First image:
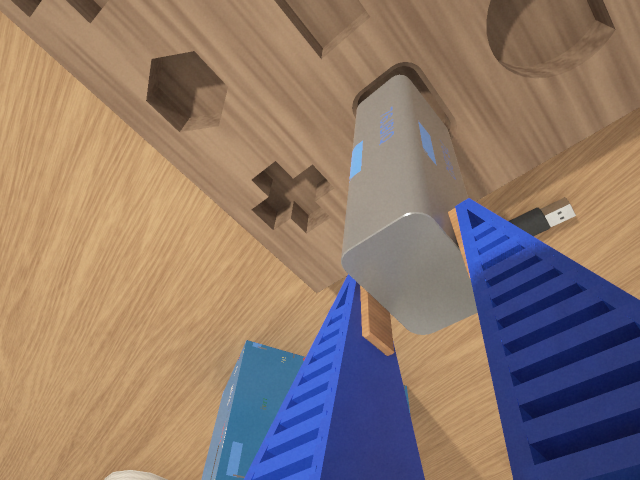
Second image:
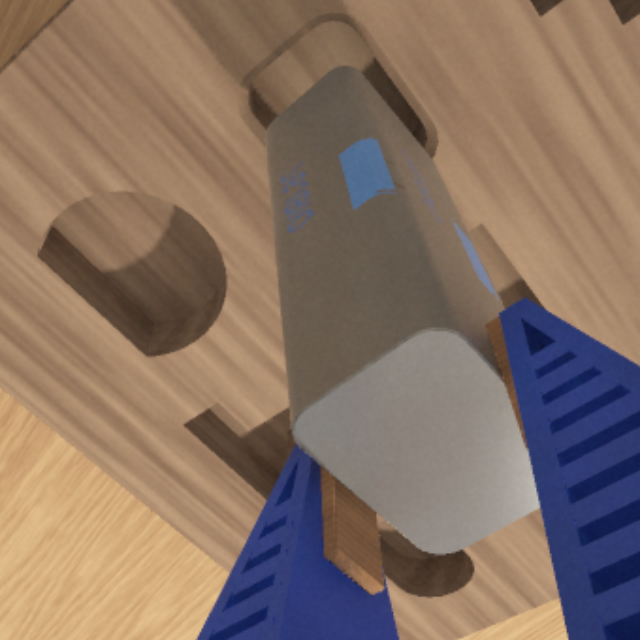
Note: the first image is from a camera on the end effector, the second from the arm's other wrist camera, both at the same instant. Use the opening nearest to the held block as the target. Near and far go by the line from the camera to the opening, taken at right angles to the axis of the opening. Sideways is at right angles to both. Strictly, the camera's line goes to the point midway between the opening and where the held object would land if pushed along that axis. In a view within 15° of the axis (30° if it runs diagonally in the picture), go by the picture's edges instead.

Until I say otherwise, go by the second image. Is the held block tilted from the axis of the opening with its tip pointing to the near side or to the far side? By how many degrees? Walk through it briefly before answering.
If it were straight, the held block would be seen about 23° from end-on
It's seen about 24° from end-on
Its back end leans 24 - 23 = 1° to the far side, so its tip points to the near side
Answer: near side, 1°
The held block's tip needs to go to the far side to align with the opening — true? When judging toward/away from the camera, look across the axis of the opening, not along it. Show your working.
The second image: tip at (351,155), opening at (338,122)
The first image: tip at (402,122), opening at (404,118)
Let g be the gap along the axis, d the offset away from the second image's camera, and s the offset to the right in the second image
s ≈ 1.7 mm
In the second image it looks 6.5 mm out along the axis: 0.36 g + 0.93 d - 0.01 s = 6.5
In the first image it looks 1.3 mm out along the axis: 0.4 g - 0.91 d - 0.15 s = 1.3
Solving: g = 10.5 mm, d = 2.9 mm
Answer: no
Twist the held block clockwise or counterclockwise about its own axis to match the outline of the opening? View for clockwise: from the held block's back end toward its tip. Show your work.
Across its tip, its midline runs from (307,191) to (398,117)
Matched to the opening, that would run from (306,190) to (399,119)
So it's rolled about 2° counterclockwise
Answer: clockwise
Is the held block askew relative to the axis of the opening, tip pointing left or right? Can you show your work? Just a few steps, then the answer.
Tip at (351,155)
50 mm back along its center line: (391,289)
If it were straight, that would be at (370,289)
The difference has a component of 20.1 px right
At about 6.86 px/mm, that's 20.1 / 6.86 = 2.9 mm
Its back end leans asin(2.9 / 50) = 3° that way, so its tip points left
Answer: left
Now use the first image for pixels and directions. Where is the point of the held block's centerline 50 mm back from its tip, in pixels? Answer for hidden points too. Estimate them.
(410,193)
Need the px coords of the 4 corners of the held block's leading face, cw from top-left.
(351,110), (402,69), (453,135), (403,169)
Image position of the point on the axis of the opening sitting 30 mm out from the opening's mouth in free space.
(414,153)
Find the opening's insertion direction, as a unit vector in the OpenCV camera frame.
[0.05, -0.60, 0.79]
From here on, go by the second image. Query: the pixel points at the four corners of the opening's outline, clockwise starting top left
(234,96), (339,10), (439,148), (337,219)
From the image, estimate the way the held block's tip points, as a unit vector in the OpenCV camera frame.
[-0.01, -0.61, 0.80]
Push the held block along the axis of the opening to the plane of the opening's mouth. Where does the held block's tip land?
(348,135)
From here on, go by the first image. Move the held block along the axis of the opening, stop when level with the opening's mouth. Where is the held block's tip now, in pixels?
(399,112)
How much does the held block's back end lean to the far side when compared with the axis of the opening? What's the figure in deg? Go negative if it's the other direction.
-1
